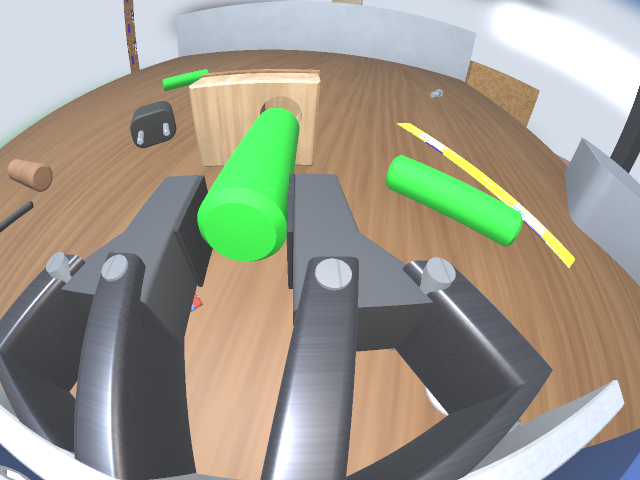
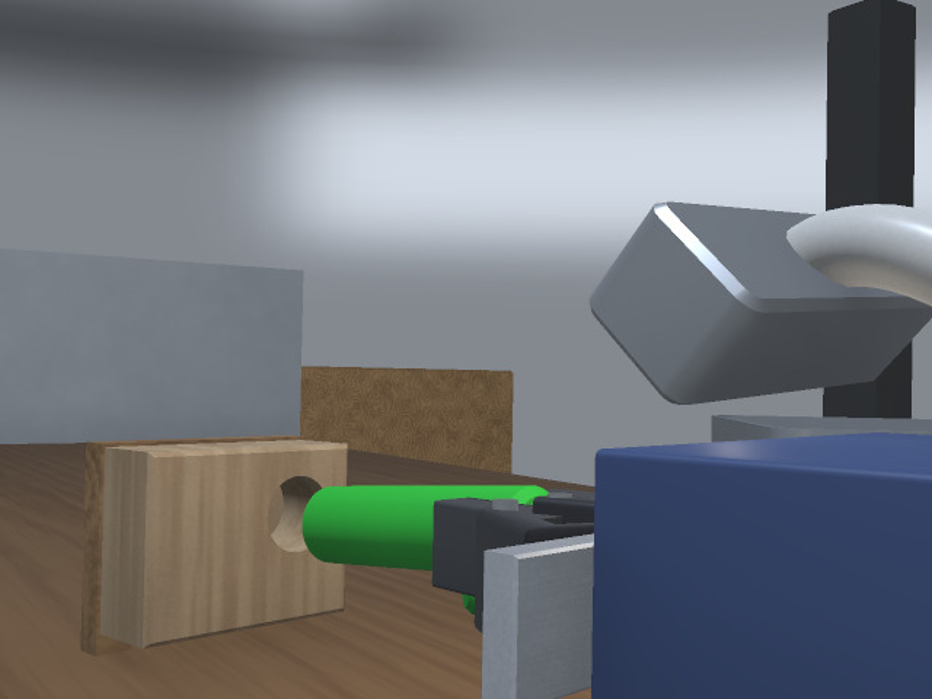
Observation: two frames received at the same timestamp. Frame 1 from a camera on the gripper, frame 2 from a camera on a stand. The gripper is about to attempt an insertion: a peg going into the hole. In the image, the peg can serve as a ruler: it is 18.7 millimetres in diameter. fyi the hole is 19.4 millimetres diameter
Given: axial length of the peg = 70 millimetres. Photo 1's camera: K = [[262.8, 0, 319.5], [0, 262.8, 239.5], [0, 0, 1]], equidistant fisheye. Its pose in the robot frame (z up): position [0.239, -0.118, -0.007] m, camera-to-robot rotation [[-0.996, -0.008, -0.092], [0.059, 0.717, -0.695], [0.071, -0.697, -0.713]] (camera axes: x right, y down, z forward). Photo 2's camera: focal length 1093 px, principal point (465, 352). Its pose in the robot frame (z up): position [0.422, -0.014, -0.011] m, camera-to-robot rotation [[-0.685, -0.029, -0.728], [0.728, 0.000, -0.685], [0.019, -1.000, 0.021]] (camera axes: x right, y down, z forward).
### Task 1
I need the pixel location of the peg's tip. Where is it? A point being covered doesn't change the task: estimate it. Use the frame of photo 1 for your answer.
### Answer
(277, 128)

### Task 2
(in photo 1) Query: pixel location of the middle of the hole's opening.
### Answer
(280, 116)

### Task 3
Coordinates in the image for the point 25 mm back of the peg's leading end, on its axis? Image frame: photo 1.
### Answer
(269, 149)

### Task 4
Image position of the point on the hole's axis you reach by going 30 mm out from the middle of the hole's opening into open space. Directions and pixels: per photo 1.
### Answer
(275, 142)

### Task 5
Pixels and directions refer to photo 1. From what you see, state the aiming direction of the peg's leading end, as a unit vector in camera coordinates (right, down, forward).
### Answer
[-0.03, -0.65, 0.76]

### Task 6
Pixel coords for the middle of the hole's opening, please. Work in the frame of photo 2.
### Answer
(298, 513)

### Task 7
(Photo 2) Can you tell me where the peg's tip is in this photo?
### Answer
(327, 524)

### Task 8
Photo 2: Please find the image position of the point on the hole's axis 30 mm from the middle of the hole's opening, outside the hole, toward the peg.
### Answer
(377, 526)

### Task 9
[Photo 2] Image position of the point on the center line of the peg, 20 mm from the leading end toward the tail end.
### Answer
(380, 526)

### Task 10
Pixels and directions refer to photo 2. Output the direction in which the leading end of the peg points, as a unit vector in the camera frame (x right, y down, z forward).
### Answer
[-0.70, 0.09, 0.71]

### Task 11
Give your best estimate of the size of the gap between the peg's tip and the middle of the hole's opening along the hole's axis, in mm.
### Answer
12.4 mm

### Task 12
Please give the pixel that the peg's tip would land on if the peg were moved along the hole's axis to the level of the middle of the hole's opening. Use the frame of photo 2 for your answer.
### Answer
(296, 518)

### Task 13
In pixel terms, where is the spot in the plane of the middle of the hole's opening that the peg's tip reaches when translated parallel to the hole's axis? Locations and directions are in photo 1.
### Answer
(279, 118)

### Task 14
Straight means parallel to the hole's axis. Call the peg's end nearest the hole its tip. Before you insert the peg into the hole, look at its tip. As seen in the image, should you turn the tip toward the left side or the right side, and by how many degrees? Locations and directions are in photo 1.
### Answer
The left side, 3 degrees

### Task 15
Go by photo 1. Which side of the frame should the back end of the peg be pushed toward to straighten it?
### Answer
Right

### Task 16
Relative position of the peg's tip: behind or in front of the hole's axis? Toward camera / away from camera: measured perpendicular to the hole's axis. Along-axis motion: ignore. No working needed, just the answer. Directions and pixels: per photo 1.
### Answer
Behind

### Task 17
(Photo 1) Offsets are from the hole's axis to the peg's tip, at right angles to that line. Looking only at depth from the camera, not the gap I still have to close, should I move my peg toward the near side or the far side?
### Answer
Toward the near side.

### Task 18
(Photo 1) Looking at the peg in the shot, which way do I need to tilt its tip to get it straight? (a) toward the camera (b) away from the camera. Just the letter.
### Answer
a

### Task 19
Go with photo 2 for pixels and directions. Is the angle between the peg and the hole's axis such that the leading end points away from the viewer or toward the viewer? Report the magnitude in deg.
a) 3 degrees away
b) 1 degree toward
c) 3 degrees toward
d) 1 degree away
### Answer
a

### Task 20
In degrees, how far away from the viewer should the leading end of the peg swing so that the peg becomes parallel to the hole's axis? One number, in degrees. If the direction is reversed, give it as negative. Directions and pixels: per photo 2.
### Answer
-3
